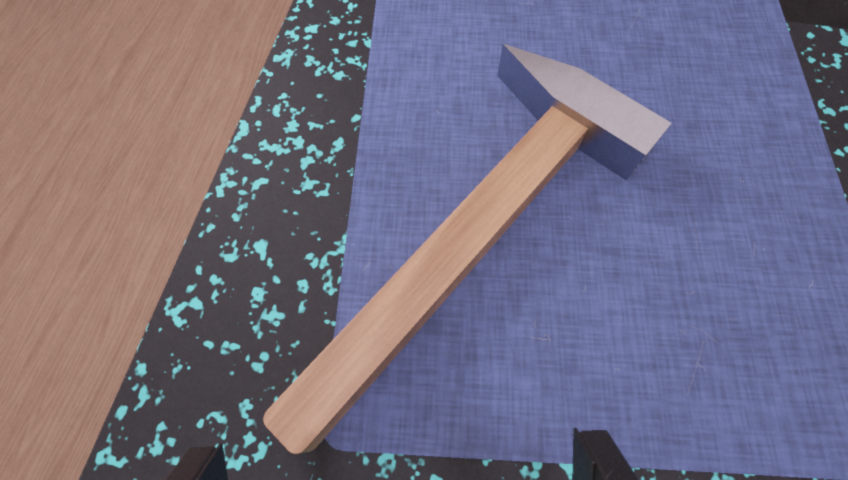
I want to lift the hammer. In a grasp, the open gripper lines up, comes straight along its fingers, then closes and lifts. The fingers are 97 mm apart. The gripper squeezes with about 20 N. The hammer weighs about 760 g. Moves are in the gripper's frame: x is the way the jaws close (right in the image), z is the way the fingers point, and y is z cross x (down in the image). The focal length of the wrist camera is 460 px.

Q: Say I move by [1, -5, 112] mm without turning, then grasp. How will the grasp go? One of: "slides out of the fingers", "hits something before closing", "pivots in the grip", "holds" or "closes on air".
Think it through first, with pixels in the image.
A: Open fingertips: [316, 312] and [504, 304]
Their height above the table: 33 mm
Way in: clear.
Between the pads: nothing. They close 5 mm short of it.
Answer: closes on air
